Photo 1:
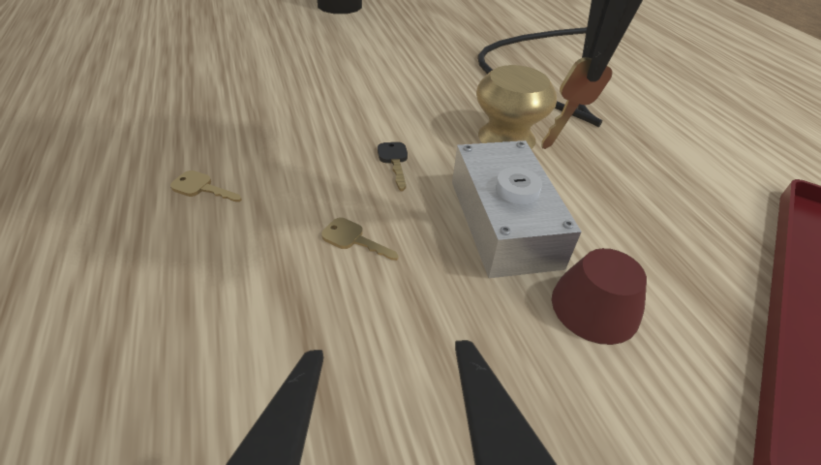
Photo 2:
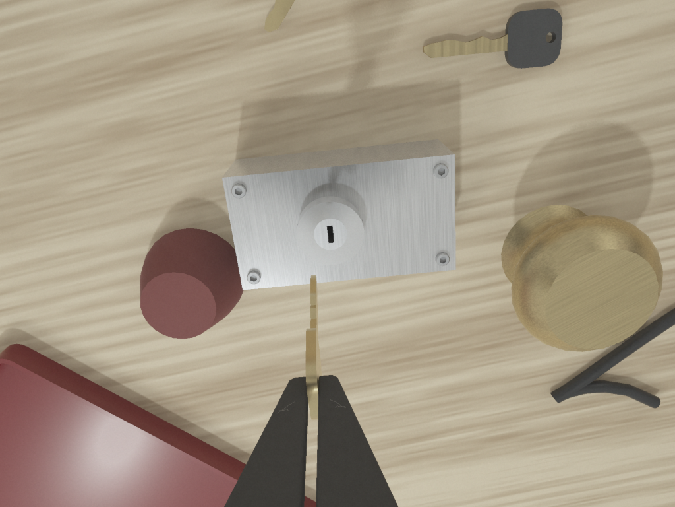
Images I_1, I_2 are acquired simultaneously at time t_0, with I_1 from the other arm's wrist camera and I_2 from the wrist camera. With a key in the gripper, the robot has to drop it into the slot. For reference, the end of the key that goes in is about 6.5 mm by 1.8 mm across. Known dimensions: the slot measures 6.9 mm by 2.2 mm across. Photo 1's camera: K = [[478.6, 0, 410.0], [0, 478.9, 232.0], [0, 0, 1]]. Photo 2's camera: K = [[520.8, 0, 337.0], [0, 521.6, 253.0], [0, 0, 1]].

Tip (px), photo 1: (543, 147)
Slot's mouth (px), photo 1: (519, 180)
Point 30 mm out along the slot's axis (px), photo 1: (531, 135)
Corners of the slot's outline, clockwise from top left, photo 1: (513, 179), (524, 178), (526, 181), (514, 182)
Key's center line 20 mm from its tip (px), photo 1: (563, 115)
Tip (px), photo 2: (313, 277)
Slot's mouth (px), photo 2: (330, 234)
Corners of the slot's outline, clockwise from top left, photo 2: (326, 225), (332, 225), (334, 242), (328, 243)
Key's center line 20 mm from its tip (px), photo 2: (314, 322)
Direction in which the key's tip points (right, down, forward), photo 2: [-0.04, -0.65, 0.76]
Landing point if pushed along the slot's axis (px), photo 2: (315, 247)
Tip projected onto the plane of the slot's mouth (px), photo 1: (531, 186)
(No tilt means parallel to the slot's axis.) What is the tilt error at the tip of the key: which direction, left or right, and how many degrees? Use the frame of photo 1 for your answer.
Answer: Left, 16°
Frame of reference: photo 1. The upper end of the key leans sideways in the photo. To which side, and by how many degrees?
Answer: Right, 16°
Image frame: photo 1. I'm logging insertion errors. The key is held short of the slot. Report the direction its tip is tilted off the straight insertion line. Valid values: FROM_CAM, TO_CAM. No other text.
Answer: TO_CAM
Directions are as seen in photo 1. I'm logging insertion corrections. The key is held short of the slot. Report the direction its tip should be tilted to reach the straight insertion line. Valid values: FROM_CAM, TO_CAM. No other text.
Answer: FROM_CAM
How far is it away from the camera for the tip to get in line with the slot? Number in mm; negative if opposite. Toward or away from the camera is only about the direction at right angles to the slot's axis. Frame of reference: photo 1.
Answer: 3
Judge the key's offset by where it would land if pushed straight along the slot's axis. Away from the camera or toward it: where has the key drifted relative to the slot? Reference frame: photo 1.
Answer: Toward it
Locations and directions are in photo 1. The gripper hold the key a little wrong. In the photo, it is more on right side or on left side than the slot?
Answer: Right side
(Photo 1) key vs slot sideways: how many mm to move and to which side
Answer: 7 mm, left
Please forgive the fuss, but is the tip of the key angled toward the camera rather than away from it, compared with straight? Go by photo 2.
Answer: Yes
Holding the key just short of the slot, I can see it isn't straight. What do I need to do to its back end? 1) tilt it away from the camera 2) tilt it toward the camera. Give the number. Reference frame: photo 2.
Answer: 2
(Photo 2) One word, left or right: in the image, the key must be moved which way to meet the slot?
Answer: right
